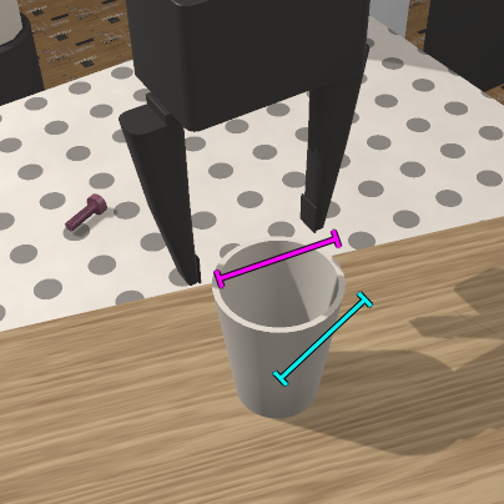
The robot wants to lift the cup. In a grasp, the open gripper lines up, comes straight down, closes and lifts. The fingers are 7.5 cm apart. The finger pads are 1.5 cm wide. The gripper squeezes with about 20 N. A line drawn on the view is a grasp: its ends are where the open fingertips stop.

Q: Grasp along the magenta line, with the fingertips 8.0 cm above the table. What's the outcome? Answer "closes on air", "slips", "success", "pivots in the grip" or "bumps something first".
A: bumps something first
